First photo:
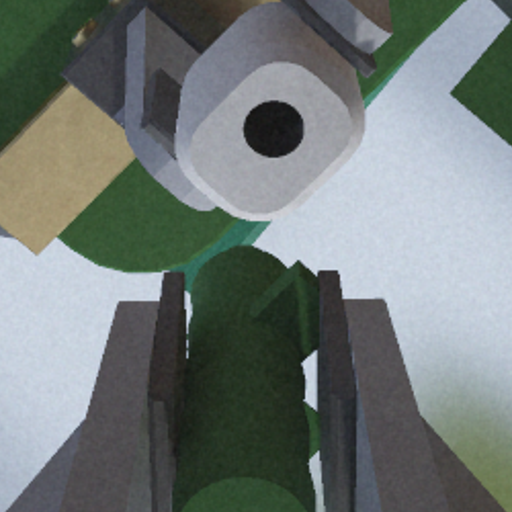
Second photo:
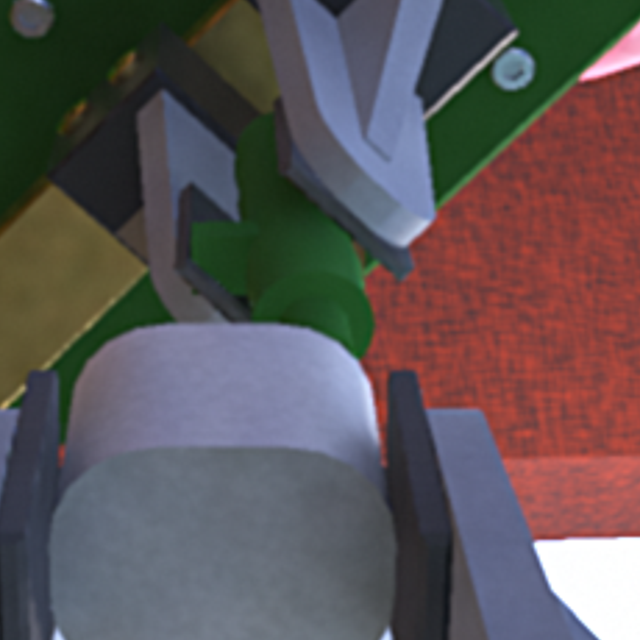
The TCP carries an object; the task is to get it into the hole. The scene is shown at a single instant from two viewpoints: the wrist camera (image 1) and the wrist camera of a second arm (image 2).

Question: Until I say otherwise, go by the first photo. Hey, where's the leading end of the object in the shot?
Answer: [244, 270]

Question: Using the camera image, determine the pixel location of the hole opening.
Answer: [273, 129]

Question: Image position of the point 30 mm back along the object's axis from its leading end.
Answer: [243, 459]

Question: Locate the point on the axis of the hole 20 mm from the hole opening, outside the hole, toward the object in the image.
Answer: [279, 217]

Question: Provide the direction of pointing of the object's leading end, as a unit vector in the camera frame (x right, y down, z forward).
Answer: [0.00, -0.22, 0.97]

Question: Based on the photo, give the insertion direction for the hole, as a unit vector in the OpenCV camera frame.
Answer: [0.00, -0.28, 0.96]

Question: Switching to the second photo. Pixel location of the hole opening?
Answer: [206, 417]

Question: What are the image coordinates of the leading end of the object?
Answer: [319, 364]

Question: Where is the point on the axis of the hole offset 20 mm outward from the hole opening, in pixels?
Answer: [209, 282]

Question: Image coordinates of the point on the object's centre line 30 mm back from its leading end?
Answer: [288, 191]

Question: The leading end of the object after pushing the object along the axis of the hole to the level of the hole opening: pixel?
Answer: [331, 466]

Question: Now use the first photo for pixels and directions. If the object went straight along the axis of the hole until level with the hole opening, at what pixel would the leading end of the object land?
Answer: [244, 204]

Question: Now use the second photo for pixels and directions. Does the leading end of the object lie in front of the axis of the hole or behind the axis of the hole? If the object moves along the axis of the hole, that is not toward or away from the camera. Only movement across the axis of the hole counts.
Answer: Behind

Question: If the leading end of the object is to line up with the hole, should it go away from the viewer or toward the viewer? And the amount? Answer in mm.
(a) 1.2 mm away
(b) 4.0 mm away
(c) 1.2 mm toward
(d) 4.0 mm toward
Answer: d

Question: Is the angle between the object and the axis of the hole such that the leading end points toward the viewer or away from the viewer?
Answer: Away

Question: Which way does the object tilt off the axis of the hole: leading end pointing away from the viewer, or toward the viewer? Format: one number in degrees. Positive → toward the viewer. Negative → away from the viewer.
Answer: -2

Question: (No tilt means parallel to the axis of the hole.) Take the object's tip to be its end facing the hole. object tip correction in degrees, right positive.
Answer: -2

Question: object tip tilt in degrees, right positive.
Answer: 2

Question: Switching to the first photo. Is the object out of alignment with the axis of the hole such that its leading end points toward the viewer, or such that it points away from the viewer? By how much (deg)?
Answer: Away, 3°

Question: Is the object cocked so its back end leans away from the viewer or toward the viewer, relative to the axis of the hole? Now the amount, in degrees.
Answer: Toward, 3°
